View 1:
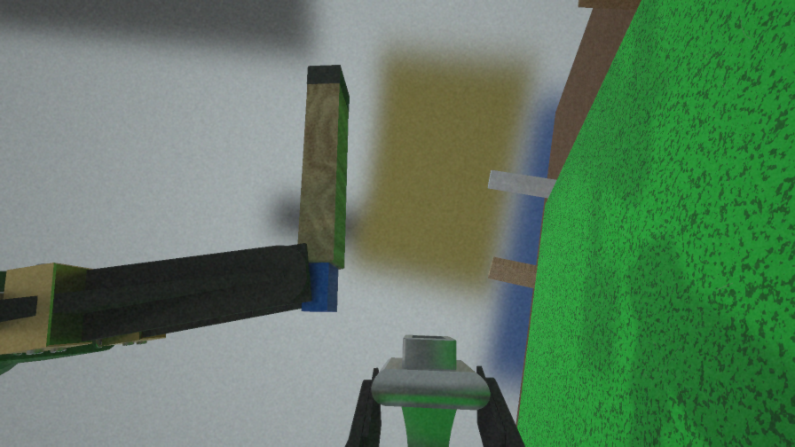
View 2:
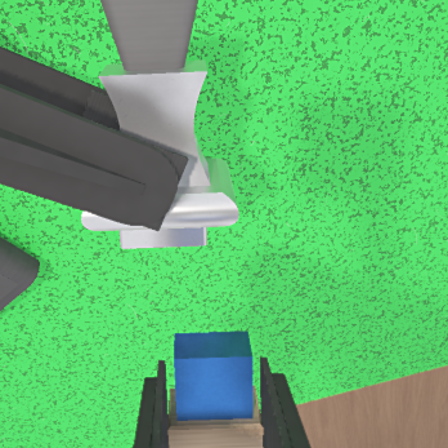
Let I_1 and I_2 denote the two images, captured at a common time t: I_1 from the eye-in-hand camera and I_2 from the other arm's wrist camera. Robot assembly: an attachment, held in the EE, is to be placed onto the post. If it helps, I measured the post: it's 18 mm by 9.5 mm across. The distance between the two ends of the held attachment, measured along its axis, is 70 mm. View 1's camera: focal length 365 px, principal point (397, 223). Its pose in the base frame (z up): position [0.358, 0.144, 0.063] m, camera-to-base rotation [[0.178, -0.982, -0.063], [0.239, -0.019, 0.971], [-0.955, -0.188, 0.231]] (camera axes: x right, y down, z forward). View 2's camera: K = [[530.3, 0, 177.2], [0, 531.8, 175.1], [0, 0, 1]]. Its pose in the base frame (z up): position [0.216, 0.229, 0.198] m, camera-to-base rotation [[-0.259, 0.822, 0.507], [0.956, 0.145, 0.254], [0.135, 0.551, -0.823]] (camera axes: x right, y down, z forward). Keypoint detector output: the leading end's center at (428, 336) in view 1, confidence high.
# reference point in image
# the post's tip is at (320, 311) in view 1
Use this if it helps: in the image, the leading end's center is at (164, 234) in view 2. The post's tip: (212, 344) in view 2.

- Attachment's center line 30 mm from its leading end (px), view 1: (427, 433)
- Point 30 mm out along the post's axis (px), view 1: (316, 395)
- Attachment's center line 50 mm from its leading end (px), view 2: (154, 68)
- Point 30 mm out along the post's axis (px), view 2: (209, 228)
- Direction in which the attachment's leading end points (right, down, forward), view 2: [0.05, 0.93, 0.37]
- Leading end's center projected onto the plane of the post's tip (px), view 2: (166, 261)
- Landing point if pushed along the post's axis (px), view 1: (427, 309)
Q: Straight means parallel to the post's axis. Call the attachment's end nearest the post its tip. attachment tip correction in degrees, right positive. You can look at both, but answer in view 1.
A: -3
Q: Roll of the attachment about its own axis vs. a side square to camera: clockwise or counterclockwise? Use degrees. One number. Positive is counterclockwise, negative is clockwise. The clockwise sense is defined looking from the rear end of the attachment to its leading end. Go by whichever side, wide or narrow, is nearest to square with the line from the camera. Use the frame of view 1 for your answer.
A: -2
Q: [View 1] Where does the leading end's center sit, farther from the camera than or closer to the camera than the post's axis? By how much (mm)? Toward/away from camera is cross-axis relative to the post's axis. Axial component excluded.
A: Closer, 17 mm
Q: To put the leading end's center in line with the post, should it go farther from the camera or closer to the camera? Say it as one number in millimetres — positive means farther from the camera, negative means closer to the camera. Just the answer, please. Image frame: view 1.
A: 17
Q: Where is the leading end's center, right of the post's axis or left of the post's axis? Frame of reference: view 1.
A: Right
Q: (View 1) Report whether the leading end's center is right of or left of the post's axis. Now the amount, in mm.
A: Right, 40 mm
